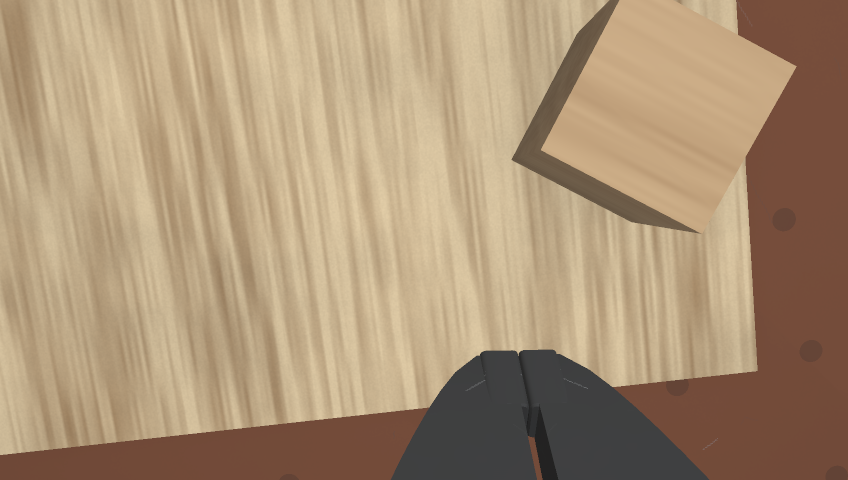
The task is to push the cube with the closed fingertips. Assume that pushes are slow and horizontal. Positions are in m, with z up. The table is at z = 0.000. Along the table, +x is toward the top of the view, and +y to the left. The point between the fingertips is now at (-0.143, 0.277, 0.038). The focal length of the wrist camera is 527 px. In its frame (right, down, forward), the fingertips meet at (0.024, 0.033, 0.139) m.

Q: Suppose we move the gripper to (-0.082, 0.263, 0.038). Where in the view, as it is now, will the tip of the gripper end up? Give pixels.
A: (578, 131)

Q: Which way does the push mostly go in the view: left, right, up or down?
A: up

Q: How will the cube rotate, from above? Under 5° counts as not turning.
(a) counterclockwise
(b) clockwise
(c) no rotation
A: b
